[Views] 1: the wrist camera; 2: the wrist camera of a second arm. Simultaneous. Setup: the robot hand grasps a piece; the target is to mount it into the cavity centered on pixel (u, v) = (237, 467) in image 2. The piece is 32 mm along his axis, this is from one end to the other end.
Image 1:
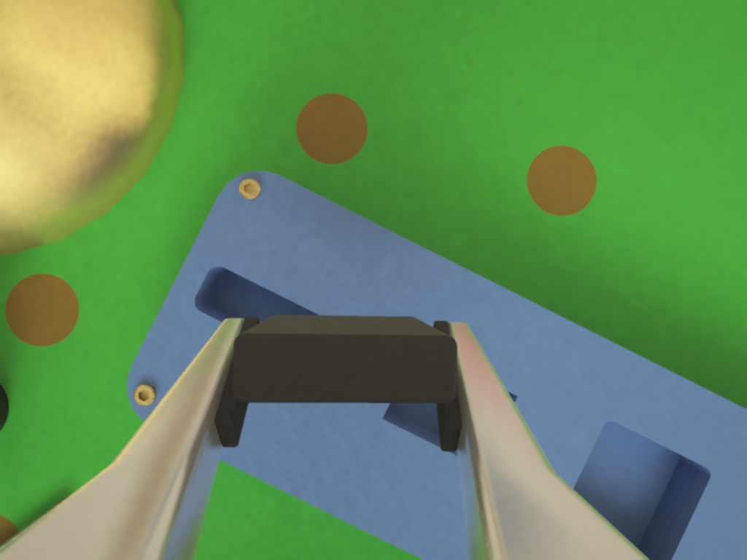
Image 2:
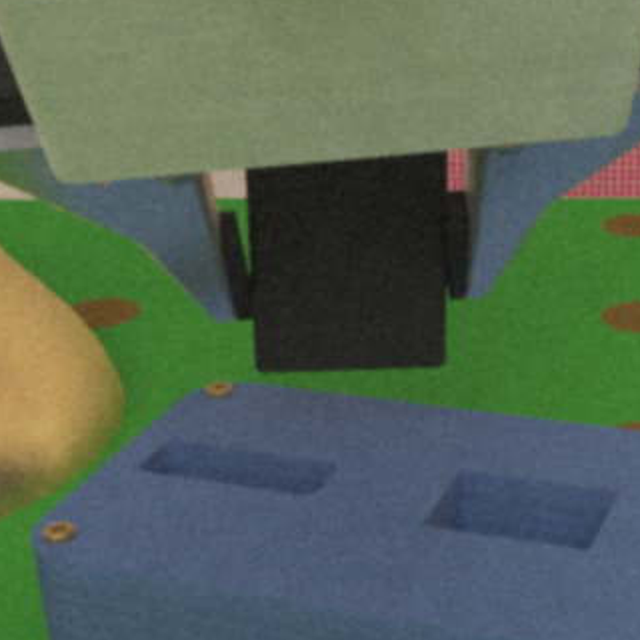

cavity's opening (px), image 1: (263, 315)
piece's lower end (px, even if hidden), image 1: (344, 338)
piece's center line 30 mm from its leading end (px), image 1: (346, 366)
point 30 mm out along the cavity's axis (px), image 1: (227, 325)
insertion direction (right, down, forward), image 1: [-0.03, 0.02, 1.00]
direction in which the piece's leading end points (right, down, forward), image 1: [-0.07, 0.00, 1.00]
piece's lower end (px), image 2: (349, 359)
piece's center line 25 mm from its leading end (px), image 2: (346, 191)
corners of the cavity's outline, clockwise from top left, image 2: (134, 470), (168, 439), (341, 463), (312, 496)
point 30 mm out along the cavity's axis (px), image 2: (217, 278)
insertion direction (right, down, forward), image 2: [0.03, 0.89, 0.46]
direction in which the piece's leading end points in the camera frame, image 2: [-0.01, 0.88, 0.47]
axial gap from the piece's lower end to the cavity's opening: 17.4 mm
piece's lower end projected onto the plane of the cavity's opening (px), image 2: (357, 467)
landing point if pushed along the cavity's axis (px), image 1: (347, 330)
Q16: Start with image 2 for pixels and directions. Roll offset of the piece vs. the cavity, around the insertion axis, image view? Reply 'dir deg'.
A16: ccw 25
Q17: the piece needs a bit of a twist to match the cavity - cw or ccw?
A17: cw
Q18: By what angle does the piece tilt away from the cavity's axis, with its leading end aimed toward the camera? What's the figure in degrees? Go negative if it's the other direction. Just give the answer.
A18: -1
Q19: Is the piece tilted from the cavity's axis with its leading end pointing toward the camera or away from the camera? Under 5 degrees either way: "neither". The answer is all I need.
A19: neither
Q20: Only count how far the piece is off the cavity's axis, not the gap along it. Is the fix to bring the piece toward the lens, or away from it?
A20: Away from the lens, 3.4 mm.
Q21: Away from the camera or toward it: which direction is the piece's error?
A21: Toward the camera.
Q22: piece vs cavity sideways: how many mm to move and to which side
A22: 17.6 mm, left
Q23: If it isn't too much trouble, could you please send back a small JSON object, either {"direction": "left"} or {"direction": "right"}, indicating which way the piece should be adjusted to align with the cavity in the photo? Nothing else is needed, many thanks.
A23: {"direction": "left"}
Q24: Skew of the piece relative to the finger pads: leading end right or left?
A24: left
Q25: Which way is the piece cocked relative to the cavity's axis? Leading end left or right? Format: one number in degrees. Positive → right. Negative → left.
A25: -2
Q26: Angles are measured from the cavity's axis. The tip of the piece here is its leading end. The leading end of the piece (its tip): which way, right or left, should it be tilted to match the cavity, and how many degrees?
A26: Right, 2°
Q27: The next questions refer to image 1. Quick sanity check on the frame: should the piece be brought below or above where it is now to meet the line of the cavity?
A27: Above
